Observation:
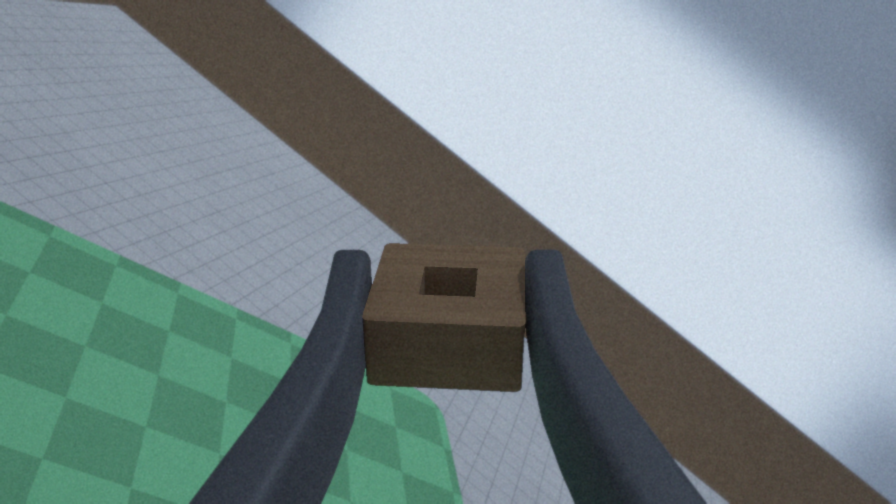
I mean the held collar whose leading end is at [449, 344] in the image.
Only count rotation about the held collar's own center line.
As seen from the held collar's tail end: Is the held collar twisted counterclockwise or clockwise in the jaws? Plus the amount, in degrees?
5 degrees clockwise
